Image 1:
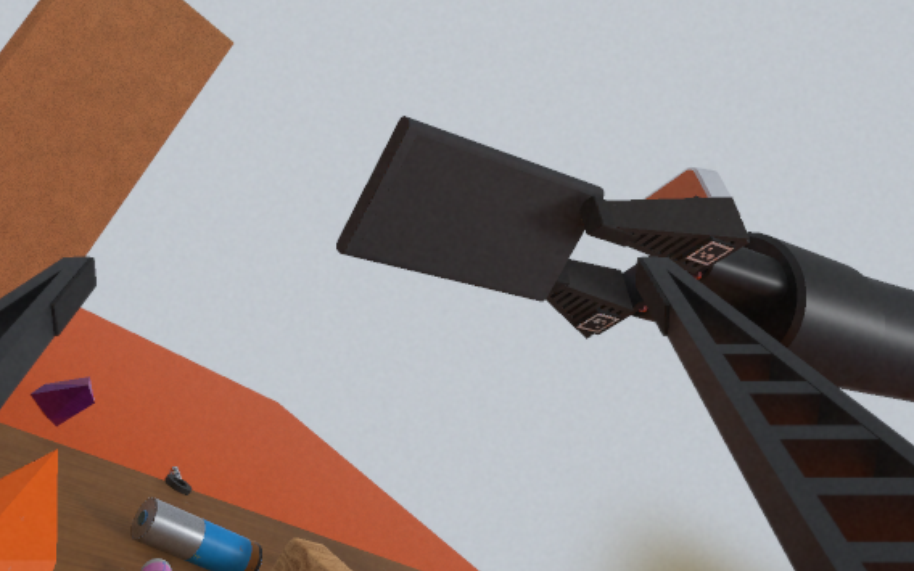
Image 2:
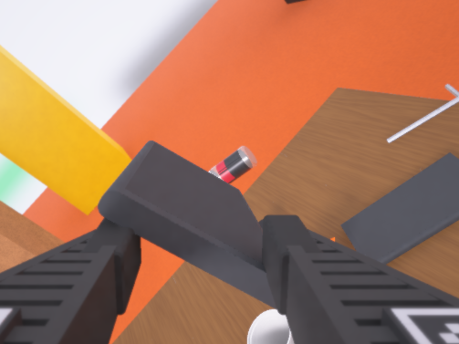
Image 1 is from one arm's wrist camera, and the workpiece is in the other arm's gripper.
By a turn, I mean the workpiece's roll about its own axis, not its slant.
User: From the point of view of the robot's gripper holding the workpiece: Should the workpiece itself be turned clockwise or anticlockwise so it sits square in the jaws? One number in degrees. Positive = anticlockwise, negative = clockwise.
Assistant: 30
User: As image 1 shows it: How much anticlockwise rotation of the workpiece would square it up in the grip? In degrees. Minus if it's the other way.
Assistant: -30
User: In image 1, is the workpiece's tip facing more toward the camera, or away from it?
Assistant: toward
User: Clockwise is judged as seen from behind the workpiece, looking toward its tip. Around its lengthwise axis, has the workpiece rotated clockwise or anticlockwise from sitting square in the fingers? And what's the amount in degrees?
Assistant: 30 degrees clockwise
